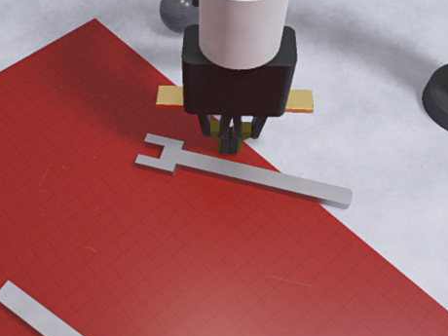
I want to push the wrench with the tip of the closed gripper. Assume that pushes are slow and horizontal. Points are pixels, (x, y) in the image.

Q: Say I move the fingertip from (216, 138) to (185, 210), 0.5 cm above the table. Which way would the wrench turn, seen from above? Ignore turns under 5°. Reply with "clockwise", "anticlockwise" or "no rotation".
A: anticlockwise
